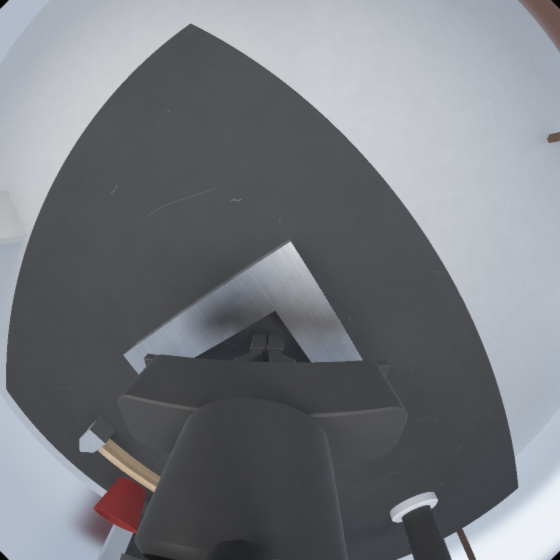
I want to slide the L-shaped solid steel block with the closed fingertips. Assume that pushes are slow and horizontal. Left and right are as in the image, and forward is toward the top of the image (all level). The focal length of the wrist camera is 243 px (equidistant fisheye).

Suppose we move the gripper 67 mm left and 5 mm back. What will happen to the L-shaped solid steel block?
It slides, and turns clockwise by about 10° (seen from above).

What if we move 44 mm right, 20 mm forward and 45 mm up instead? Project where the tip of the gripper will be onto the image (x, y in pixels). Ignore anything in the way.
(350, 346)

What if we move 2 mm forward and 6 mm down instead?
(268, 335)

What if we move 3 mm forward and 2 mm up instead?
(268, 339)

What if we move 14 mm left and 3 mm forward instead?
(247, 336)
